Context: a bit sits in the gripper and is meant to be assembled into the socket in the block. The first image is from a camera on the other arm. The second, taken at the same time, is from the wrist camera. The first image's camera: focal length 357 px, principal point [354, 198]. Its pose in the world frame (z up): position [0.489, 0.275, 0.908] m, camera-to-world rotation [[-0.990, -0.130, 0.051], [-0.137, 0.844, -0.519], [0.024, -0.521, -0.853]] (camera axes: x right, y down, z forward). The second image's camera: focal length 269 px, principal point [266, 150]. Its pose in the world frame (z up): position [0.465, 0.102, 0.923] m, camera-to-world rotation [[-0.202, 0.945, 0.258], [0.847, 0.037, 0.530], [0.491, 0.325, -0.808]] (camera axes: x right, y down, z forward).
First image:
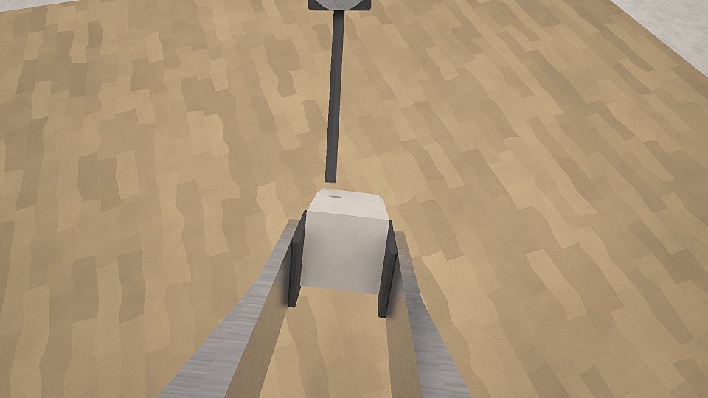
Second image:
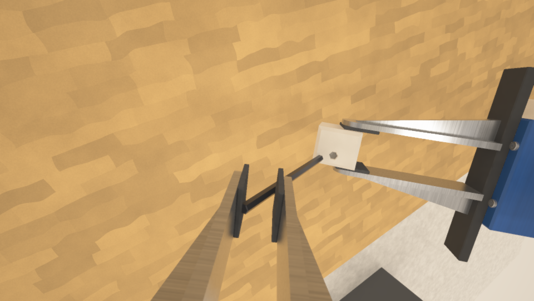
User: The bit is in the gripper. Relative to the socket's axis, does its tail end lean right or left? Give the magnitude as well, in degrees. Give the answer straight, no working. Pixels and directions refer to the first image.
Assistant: Left, 3 degrees
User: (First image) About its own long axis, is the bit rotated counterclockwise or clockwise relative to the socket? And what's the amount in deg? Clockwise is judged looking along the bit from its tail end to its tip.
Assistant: Hard to tell from this view: probably between 18 degrees clockwise and 15 degrees counterclockwise. A closer look or another angle would help.
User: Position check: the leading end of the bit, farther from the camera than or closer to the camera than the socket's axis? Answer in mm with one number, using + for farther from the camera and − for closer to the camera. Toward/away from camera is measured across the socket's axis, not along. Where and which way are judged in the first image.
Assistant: 7
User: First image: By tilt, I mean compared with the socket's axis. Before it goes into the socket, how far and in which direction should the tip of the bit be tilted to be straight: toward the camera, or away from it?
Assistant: 15° away from the camera
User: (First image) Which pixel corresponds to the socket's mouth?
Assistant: [335, 195]
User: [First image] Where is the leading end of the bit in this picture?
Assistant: [330, 182]
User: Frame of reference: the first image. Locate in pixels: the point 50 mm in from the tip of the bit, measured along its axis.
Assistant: [338, 29]
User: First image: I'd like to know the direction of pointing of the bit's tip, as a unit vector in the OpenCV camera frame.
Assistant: [-0.05, 1.00, -0.04]
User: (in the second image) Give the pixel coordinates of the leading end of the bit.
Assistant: [320, 158]
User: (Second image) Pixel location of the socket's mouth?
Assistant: [333, 155]
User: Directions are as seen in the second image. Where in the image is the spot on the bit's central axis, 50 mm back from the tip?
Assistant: [279, 184]
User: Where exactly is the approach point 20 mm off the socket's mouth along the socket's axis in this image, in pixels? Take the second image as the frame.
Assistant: [331, 164]
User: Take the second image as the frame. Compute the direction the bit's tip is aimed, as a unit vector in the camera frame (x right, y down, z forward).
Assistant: [0.51, -0.21, 0.83]
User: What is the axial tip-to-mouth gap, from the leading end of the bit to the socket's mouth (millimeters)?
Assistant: 3 mm
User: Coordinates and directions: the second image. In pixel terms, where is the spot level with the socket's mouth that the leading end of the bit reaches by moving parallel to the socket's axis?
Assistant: [320, 157]
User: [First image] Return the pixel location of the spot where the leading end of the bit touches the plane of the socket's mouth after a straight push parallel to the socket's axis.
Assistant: [329, 190]
